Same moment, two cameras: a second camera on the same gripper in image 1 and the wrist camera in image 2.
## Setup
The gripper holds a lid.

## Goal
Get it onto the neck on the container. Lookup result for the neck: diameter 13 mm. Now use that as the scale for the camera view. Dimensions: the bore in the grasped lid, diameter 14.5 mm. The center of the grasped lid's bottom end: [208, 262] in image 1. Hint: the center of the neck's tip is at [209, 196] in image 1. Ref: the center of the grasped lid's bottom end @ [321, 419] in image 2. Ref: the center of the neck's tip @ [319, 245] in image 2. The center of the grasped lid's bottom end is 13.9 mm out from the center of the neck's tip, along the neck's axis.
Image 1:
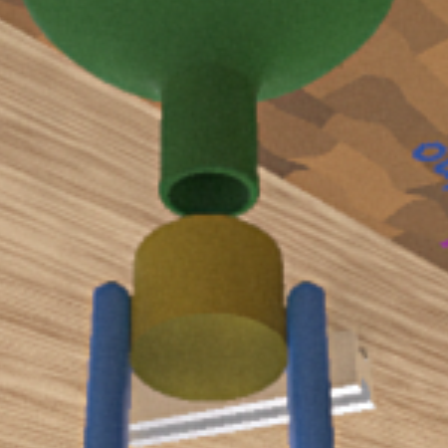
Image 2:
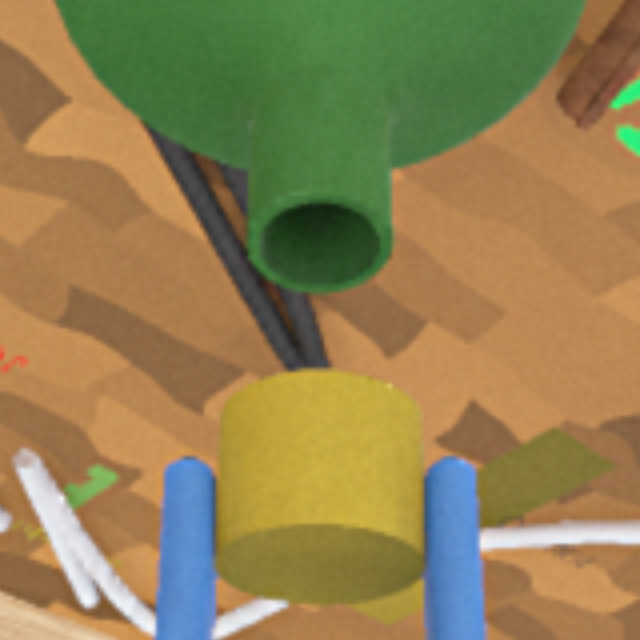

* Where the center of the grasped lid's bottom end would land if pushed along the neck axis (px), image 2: [321, 298]
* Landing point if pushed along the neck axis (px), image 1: [208, 165]

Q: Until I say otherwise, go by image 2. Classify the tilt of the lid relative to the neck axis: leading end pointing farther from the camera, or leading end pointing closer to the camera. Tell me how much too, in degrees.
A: Closer, 9°

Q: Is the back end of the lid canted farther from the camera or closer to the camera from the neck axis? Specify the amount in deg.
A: Farther, 9°
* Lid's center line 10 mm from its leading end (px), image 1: [209, 331]
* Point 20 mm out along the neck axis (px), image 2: [319, 428]

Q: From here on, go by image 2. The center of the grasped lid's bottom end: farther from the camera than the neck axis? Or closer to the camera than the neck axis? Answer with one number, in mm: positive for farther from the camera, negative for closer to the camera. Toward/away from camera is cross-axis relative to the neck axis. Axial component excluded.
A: +7

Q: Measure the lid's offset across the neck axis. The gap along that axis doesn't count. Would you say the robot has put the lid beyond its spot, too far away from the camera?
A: Yes
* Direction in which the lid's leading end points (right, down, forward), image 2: [0.01, -0.90, 0.44]
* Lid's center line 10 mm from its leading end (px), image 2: [319, 524]
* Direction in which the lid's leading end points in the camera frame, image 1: [-0.01, -0.80, 0.60]
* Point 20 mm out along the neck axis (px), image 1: [209, 335]

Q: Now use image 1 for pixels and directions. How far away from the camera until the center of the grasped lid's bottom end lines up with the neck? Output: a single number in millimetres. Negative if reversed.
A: +7
